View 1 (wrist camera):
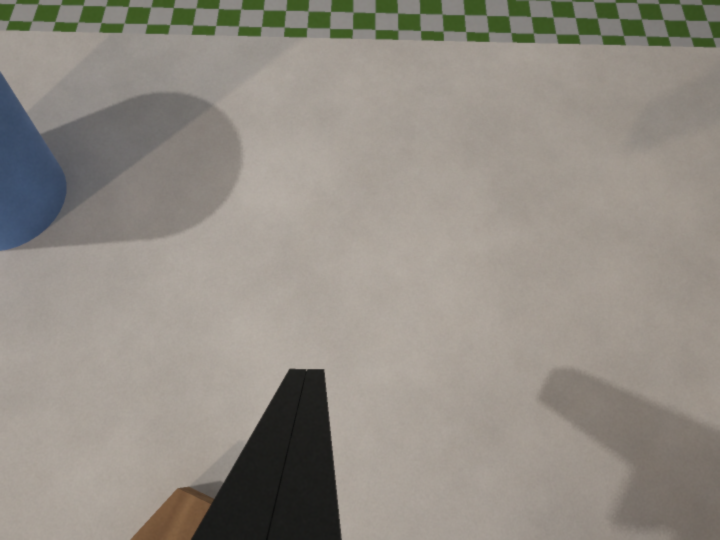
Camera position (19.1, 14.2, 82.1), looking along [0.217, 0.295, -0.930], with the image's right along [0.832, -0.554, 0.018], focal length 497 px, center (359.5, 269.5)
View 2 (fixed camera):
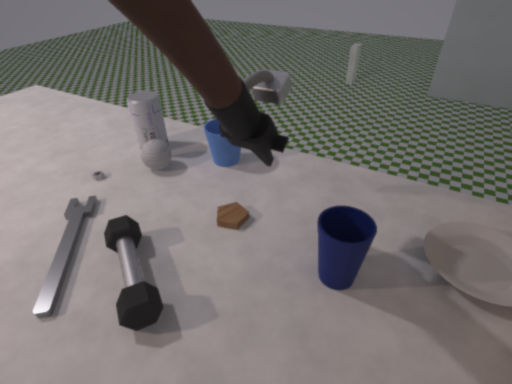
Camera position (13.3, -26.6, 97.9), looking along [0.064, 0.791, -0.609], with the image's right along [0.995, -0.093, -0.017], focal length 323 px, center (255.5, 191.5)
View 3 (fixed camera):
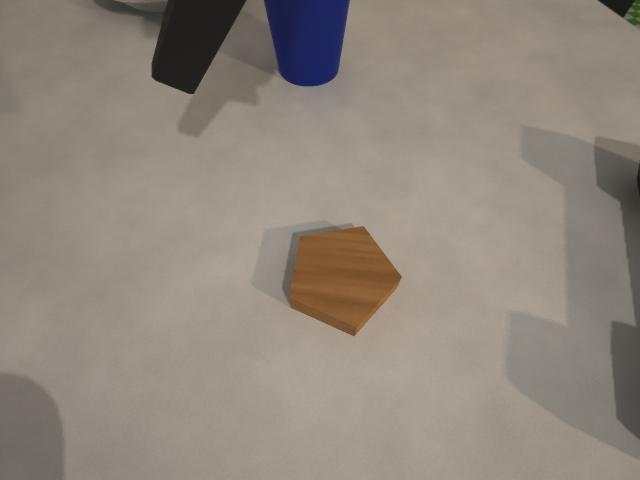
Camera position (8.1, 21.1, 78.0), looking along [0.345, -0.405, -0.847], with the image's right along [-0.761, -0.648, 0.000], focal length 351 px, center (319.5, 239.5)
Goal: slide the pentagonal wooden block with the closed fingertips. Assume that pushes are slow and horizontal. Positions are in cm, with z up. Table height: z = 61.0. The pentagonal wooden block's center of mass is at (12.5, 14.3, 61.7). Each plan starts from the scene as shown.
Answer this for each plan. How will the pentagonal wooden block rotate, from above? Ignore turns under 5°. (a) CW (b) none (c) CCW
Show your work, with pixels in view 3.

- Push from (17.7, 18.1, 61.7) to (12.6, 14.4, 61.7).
Center of mass: (341, 276)
Path: (218, 267) to (338, 275)
Looking along the push, its line passes 0.1 cm left of the center of mass.
That leaves almost no lever to turn it.
Answer: b

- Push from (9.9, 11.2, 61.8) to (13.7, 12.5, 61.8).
Center of mass: (341, 276)
Path: (418, 263) to (344, 240)
Looking along the push, its line passes 2.1 cm right of the center of mass.
Pushing on the right turns it counterclockwise.
Answer: c

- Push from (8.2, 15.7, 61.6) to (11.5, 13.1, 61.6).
Center of mass: (341, 276)
Path: (394, 353) to (370, 272)
Looking along the push, its line passes 1.5 cm right of the center of mass.
Pushing on the right turns it counterclockwise.
Answer: c

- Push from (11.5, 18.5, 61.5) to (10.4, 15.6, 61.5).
Center of mass: (341, 276)
Path: (301, 352) to (357, 321)
Looking along the push, its line passes 2.4 cm right of the center of mass.
Pushing on the right turns it counterclockwise.
Answer: c

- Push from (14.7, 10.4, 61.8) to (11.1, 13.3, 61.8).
Center of mass: (341, 276)
Path: (353, 205) to (375, 277)
Looking along the push, its line passes 1.7 cm left of the center of mass.
Pushing on the left turns it clockwise.
Answer: a

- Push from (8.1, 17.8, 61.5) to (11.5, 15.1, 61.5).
Center of mass: (341, 276)
Path: (370, 392) to (346, 299)
The line of the push goes through the center of mass.
That leaves almost no lever to turn it.
Answer: b

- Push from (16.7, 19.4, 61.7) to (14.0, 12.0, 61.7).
Center of mass: (341, 276)
Path: (209, 295) to (345, 231)
Looking along the push, its line passes 2.2 cm left of the center of mass.
Pushing on the left turns it clockwise.
Answer: a

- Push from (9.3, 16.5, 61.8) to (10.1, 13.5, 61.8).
Center of mass: (341, 276)
Path: (365, 349) to (388, 292)
Looking along the push, its line passes 2.5 cm right of the center of mass.
Pushing on the right turns it counterclockwise.
Answer: c
